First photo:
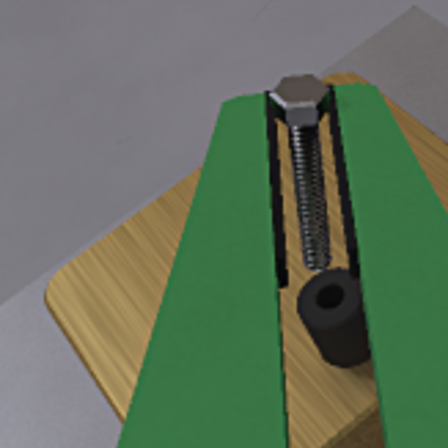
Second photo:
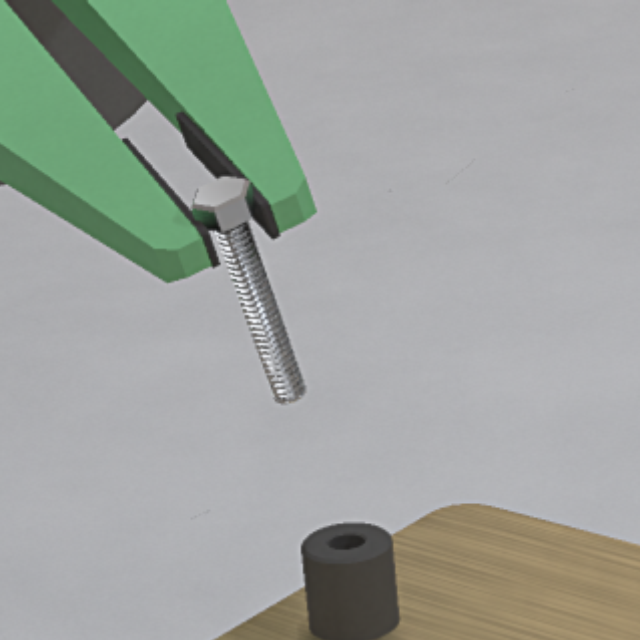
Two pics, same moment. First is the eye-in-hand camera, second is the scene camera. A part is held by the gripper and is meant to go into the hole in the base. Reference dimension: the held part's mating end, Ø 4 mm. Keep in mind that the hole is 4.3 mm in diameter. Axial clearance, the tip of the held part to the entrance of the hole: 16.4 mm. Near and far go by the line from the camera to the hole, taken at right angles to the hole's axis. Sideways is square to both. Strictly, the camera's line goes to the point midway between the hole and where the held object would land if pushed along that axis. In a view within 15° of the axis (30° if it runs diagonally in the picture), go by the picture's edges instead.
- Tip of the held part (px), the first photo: [317, 262]
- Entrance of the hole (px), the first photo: [330, 295]
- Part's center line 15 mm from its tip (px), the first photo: [308, 173]
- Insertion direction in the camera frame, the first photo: [0.27, 0.72, 0.64]
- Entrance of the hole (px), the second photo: [346, 540]
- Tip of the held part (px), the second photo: [290, 394]
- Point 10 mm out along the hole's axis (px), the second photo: [338, 461]
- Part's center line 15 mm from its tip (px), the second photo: [253, 288]
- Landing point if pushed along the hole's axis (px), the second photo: [304, 523]
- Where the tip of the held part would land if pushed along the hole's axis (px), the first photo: [353, 331]
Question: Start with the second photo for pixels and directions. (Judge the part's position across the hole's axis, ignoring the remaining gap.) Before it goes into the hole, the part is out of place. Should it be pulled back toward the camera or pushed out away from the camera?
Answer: Pulled back
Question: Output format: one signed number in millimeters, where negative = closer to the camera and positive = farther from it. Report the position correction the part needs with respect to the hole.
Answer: -6.0
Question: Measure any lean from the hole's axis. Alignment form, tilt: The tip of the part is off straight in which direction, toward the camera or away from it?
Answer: The tip is off straight by 10.8° away from the camera.
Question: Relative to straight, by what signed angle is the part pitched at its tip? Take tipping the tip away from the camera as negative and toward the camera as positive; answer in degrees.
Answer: -10.8°
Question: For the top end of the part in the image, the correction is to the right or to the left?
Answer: right
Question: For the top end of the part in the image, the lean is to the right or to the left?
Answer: left
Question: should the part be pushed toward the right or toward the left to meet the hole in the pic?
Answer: toward the right
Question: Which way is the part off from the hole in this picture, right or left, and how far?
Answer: Left, 4.6 mm
